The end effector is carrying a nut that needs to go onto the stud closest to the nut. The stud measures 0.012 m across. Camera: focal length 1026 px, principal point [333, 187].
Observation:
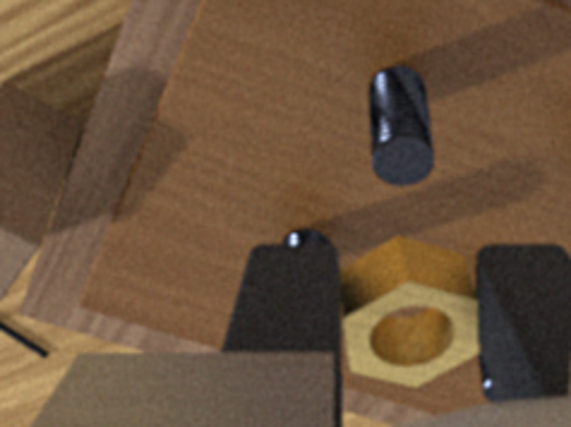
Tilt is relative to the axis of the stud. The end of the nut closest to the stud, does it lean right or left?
It leans left.

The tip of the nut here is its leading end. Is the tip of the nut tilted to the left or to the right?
The tip is tilted to the left.

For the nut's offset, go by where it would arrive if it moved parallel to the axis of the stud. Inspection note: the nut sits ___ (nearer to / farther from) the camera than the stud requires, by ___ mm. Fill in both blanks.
Nearer to, 4 mm

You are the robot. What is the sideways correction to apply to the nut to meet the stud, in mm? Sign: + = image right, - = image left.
+2 mm

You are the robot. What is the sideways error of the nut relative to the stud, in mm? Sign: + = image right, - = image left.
-2 mm
